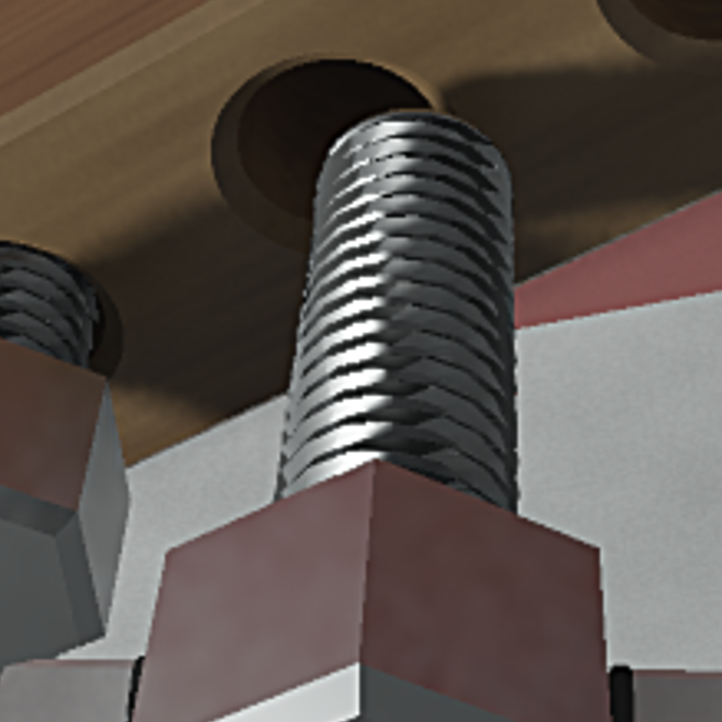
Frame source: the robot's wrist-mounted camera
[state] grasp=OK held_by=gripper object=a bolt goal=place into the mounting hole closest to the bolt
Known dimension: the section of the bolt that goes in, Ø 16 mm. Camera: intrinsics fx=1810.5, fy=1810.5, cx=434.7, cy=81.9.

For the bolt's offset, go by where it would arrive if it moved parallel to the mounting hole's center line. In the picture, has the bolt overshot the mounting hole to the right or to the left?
It has overshot to the right.
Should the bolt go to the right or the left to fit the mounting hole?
It should go to the left.
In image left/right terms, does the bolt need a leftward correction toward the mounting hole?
Yes
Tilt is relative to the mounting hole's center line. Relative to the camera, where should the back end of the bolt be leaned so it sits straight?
Away from the camera
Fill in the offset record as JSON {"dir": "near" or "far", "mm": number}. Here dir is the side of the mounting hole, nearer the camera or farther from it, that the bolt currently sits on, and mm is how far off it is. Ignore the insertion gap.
{"dir": "near", "mm": 1}
